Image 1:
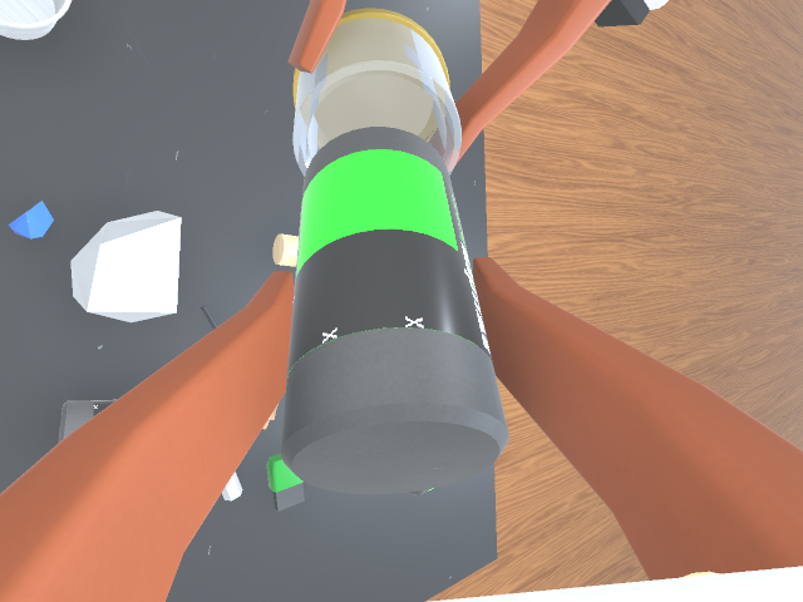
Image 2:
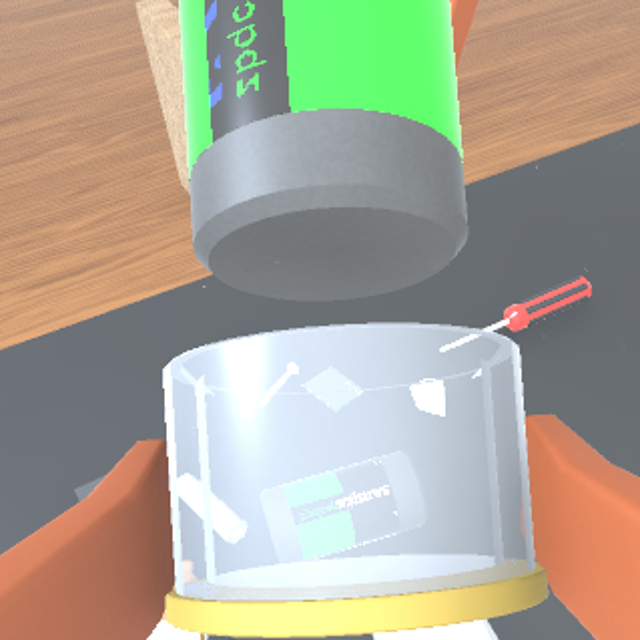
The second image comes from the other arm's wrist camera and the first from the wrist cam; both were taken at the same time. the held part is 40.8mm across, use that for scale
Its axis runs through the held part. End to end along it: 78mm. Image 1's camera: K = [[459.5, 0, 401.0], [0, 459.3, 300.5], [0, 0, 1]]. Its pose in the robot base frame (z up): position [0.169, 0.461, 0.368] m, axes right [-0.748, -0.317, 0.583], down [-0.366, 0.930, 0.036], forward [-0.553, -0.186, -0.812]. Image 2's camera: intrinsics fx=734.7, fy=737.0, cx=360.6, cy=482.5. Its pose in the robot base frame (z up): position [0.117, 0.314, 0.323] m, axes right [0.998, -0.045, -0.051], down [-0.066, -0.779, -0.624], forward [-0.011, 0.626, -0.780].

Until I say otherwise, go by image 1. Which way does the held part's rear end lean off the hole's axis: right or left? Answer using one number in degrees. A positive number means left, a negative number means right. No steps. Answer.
+1
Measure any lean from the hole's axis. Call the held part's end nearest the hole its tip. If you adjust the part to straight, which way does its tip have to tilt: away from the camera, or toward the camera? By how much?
Away from the camera, 2 degrees
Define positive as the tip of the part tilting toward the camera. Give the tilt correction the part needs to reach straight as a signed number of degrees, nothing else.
-2
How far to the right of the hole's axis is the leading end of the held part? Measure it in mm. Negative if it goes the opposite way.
-1.8
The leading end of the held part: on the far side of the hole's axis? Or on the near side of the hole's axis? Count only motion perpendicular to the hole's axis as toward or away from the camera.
far side
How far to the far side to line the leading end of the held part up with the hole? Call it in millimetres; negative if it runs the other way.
-2.5
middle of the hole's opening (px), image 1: (378, 148)
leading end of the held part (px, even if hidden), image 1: (377, 188)
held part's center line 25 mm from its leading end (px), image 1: (382, 252)
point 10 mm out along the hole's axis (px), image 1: (381, 167)
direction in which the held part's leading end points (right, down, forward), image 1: [-0.08, -0.79, 0.61]
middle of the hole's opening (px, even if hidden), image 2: (342, 366)
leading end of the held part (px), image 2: (332, 261)
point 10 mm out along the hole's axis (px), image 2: (337, 298)
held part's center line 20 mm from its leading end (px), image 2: (323, 132)
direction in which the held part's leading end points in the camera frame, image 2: [0.07, 1.00, -0.07]
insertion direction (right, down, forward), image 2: [0.07, 1.00, -0.03]
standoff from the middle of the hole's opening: 16.4 mm
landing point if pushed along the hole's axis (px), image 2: (339, 370)
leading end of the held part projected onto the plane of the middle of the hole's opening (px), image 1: (373, 156)
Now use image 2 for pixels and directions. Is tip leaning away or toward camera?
toward
